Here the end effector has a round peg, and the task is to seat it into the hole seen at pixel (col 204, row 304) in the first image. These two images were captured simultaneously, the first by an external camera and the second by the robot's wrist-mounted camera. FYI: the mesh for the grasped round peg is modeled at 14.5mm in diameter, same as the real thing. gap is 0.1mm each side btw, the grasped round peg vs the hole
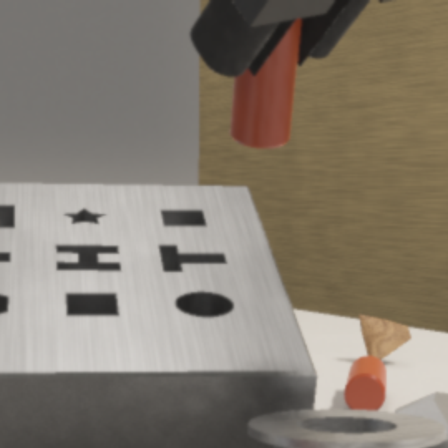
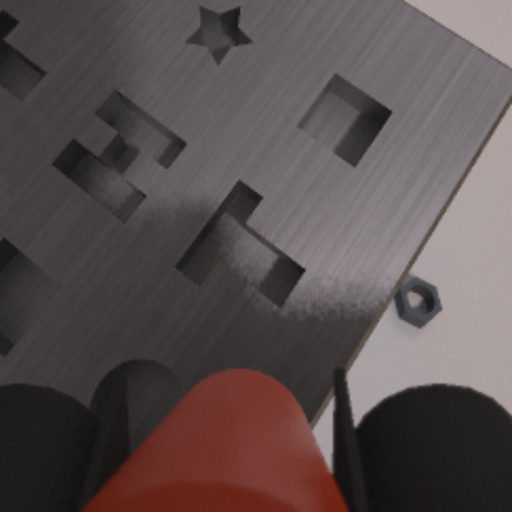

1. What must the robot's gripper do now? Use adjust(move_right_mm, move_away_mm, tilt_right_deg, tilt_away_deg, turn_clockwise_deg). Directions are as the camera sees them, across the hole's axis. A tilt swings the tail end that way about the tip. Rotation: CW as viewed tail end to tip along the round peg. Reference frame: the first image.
adjust(-10.9, -11.8, -1, 1, 0)
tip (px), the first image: (259, 139)
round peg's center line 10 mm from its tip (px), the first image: (263, 99)
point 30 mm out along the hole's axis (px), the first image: (210, 190)
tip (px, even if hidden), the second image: (239, 449)
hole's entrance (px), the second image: (138, 414)
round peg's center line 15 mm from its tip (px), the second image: (234, 482)
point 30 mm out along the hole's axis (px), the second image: (96, 444)
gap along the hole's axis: 39 mm
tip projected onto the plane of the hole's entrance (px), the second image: (245, 408)
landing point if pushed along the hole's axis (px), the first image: (248, 287)

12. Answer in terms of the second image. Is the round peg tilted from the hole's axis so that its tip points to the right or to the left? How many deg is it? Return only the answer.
0°
